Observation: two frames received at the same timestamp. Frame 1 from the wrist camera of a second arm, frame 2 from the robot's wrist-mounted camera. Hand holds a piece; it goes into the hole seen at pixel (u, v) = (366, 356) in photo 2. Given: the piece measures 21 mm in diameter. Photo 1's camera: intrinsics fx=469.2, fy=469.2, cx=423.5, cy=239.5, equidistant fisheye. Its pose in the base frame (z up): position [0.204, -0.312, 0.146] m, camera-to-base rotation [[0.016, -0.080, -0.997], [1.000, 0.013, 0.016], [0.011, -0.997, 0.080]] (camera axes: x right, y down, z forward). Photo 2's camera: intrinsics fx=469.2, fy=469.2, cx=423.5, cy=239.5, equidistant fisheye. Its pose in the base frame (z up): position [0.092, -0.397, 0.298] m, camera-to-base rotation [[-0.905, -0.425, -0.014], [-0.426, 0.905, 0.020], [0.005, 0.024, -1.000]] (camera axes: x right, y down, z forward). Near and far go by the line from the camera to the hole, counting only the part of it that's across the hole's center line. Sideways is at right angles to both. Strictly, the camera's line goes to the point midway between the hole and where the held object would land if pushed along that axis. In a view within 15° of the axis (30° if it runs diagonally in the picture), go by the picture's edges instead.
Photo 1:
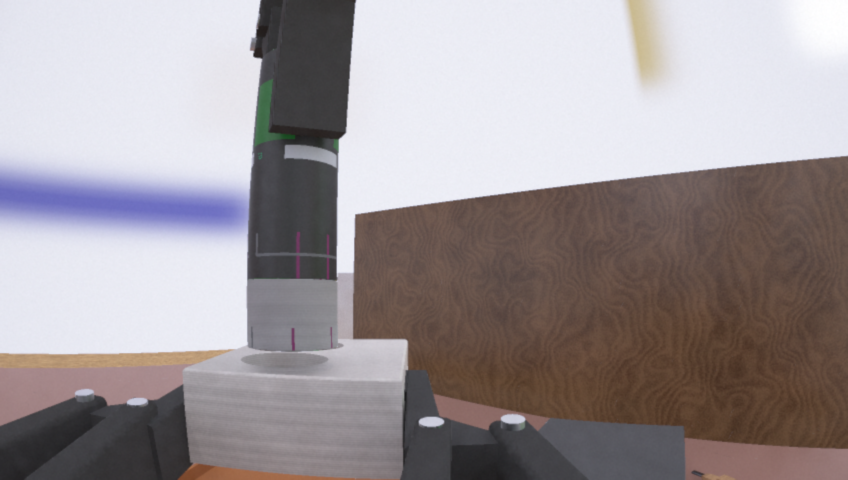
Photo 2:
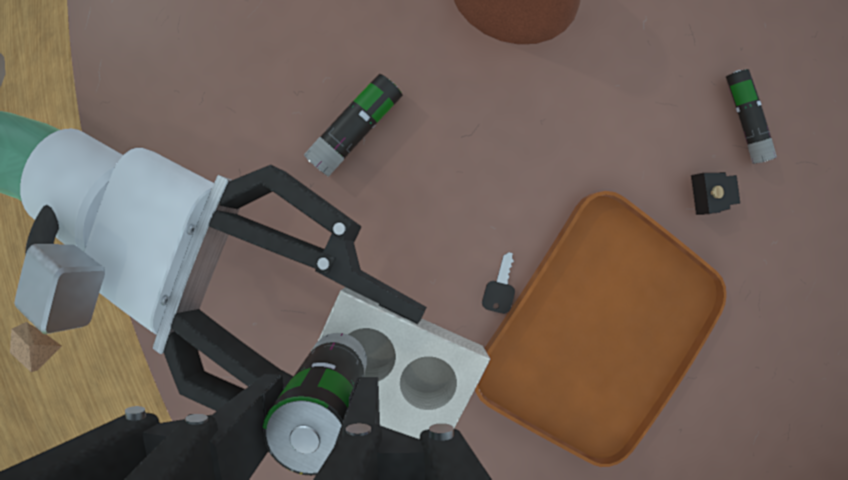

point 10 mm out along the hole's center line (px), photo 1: (283, 319)
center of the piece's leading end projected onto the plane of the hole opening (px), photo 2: (340, 356)
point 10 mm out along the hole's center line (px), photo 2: (364, 363)
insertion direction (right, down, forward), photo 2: [-0.02, -0.01, 1.00]
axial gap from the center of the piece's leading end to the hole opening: 4 mm
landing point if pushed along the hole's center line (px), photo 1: (293, 366)
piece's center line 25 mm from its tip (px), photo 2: (330, 380)
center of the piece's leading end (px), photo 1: (292, 347)
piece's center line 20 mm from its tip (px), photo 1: (292, 260)
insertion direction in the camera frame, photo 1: [0.00, 1.00, -0.08]
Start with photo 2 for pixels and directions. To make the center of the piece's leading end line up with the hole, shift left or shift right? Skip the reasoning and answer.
right
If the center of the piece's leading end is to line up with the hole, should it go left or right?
right
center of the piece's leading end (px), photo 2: (338, 359)
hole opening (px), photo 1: (284, 359)
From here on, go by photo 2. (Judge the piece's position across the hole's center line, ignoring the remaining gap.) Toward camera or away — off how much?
5 mm away from the camera.
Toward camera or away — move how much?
5 mm toward the camera.
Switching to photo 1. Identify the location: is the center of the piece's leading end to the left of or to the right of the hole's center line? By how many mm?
2 mm right
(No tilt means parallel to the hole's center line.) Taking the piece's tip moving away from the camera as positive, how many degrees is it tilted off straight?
-3°
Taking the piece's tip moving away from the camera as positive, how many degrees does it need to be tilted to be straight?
3°
